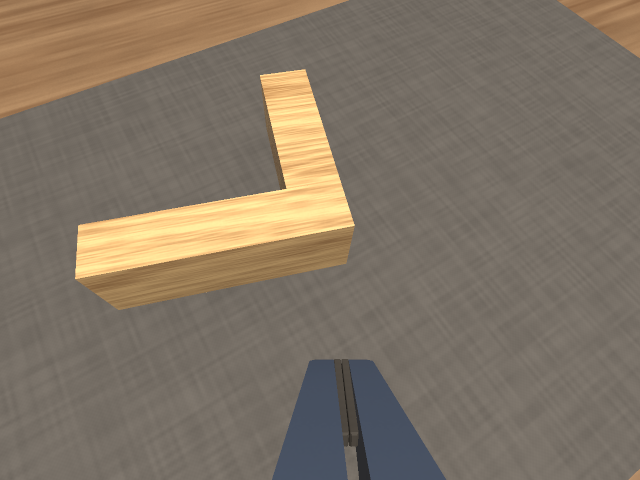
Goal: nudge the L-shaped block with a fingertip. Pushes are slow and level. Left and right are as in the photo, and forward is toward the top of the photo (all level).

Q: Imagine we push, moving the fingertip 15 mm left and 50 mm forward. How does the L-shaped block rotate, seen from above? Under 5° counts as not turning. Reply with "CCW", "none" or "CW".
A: CCW
